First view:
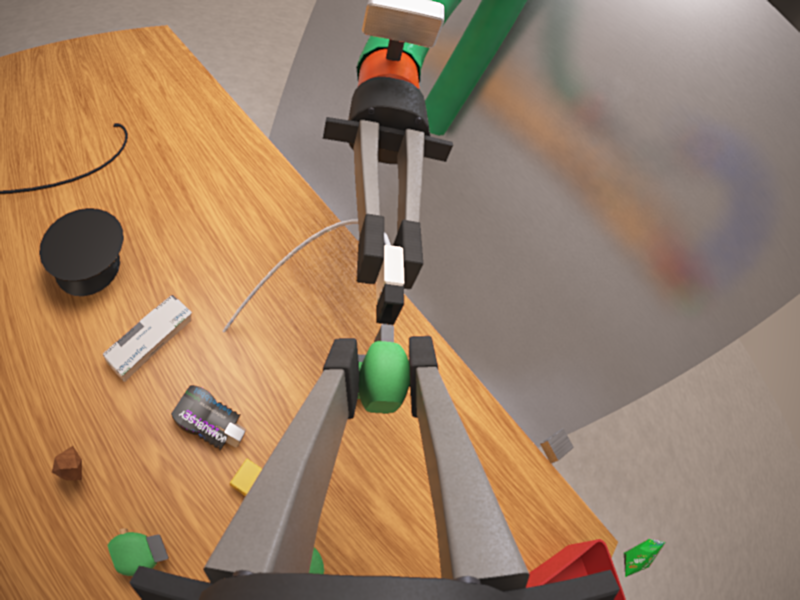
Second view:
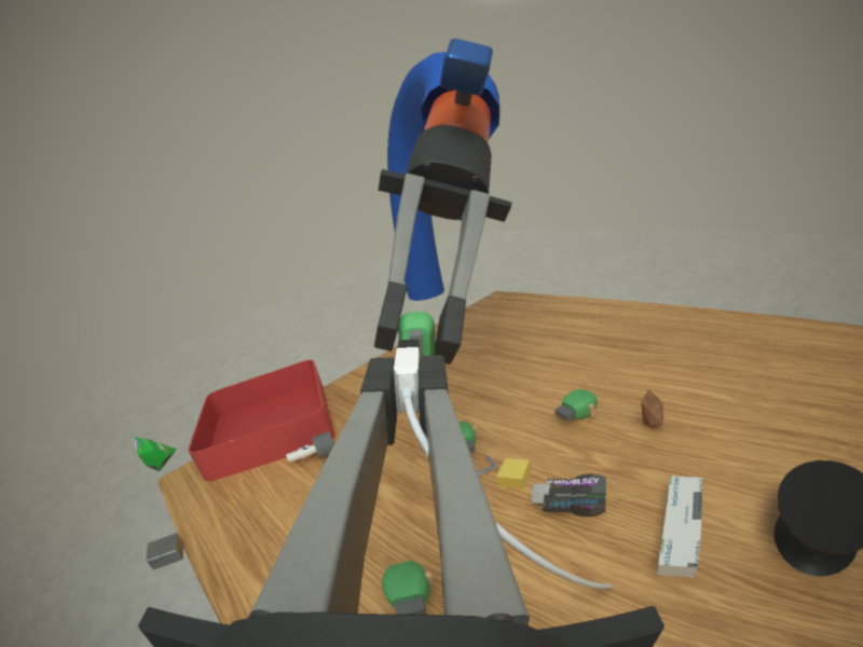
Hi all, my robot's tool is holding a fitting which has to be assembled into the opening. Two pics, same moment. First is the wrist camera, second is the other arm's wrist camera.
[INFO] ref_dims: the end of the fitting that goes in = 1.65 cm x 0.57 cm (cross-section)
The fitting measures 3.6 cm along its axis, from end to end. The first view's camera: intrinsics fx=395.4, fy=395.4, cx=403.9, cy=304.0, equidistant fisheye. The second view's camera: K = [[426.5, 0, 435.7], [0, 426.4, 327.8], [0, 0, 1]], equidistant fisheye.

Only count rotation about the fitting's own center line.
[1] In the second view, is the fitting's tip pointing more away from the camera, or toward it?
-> Toward
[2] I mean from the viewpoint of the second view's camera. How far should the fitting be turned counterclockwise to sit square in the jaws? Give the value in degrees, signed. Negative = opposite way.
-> -16
